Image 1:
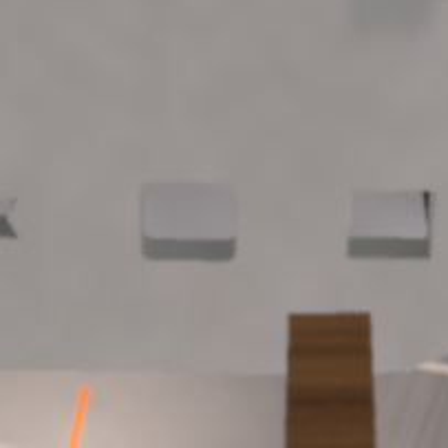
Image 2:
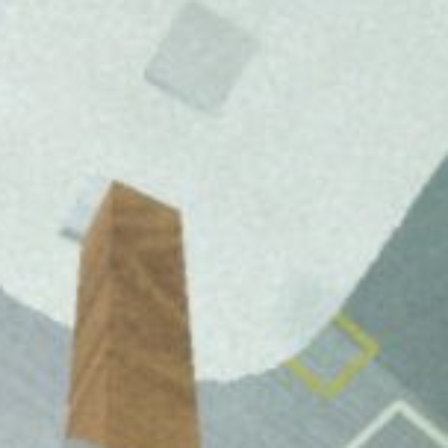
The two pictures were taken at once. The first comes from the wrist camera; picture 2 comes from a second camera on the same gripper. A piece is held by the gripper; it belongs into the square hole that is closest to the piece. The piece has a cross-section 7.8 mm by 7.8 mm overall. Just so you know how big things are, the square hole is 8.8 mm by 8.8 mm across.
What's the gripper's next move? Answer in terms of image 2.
Turn the piece 3° clockwise, as seen from its tail end. Move the piece 2.4 mm to the left and 6.4 mm further from the camera. Then slide it straight in.
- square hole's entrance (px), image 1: (390, 225)
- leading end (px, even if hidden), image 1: (330, 342)
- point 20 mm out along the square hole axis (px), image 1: (402, 355)
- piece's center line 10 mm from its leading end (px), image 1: (330, 417)
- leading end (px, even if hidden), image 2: (130, 225)
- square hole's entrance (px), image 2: (109, 221)
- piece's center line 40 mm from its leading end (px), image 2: (130, 400)
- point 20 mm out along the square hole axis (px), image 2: (104, 290)
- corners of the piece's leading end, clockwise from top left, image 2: (115, 182), (175, 211), (145, 267), (86, 240)
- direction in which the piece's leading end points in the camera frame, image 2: [0.00, -0.52, 0.85]
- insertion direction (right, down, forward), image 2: [0.02, -0.53, 0.85]
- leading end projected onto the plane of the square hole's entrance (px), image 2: (132, 169)
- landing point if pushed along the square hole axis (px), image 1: (326, 229)
